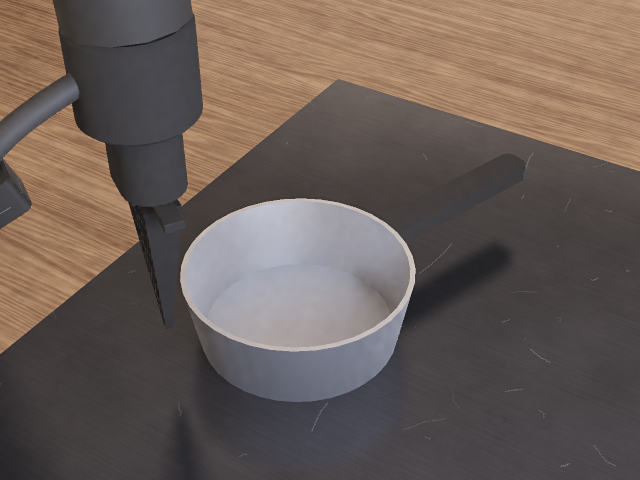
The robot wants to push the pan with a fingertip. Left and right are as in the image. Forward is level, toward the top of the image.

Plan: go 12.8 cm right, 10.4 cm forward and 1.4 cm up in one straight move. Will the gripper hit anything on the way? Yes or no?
Yes
